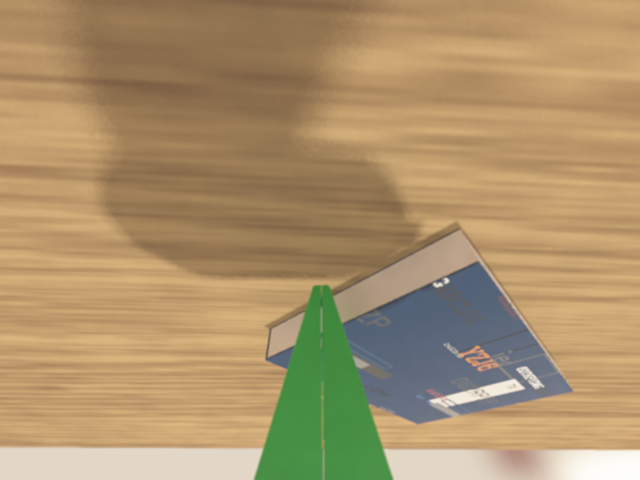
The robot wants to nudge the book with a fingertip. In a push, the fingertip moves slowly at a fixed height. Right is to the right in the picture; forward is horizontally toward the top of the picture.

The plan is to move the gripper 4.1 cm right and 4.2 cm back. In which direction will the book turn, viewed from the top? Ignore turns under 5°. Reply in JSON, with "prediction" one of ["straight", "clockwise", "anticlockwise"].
{"prediction": "straight"}
